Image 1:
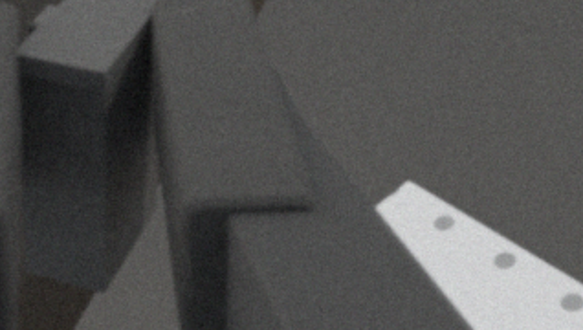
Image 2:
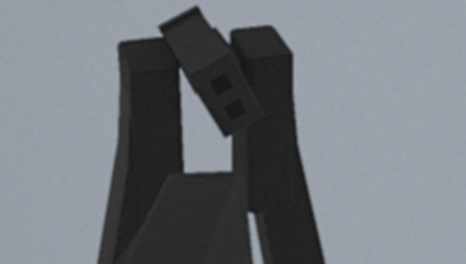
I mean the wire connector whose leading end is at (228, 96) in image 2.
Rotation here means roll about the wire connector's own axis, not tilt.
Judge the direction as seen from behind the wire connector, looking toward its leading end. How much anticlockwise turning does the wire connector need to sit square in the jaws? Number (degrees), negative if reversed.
24
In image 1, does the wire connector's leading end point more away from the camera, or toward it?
away
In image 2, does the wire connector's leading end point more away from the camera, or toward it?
toward
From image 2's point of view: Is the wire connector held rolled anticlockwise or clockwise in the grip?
anticlockwise
